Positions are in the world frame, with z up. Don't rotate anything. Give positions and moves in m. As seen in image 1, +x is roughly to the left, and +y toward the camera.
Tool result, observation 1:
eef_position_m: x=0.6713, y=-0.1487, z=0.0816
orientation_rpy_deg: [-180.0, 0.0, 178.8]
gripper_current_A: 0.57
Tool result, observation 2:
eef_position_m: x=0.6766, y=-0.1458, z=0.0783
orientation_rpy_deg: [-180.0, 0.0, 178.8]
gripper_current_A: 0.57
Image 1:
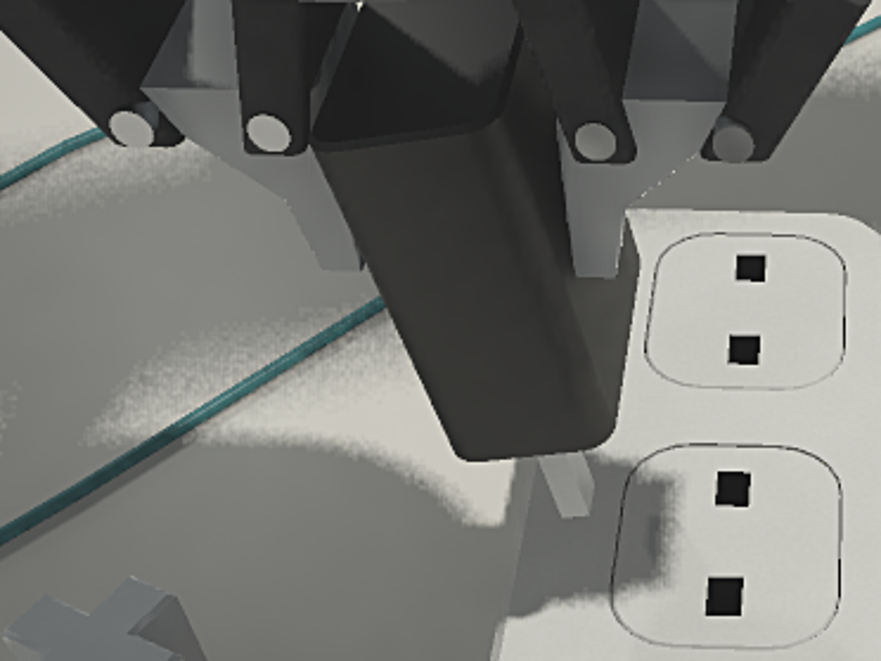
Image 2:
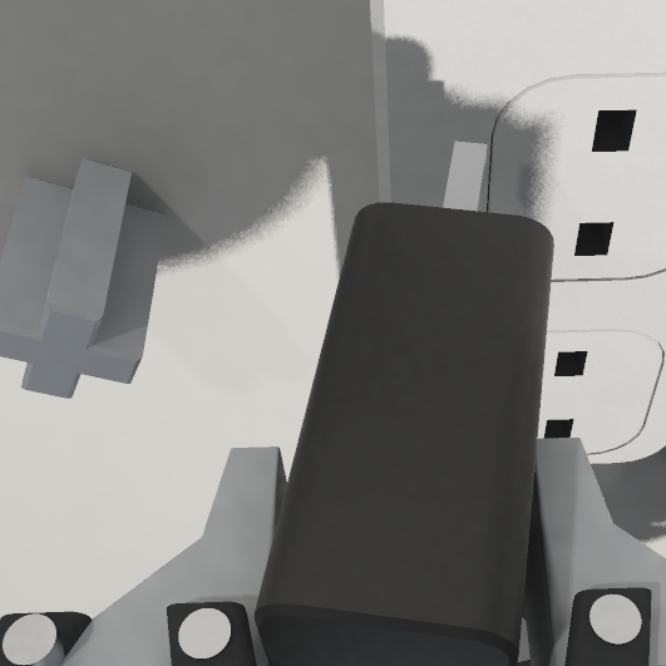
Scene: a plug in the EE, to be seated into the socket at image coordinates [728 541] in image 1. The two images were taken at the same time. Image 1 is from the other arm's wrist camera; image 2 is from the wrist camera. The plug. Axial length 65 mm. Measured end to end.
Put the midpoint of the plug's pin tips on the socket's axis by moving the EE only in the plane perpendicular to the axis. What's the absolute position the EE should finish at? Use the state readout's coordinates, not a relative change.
x=0.6561, y=-0.1389, z=0.0783

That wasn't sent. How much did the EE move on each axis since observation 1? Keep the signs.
x=0.0053, y=0.0029, z=-0.0033

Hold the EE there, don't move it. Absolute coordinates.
x=0.6766, y=-0.1458, z=0.0783
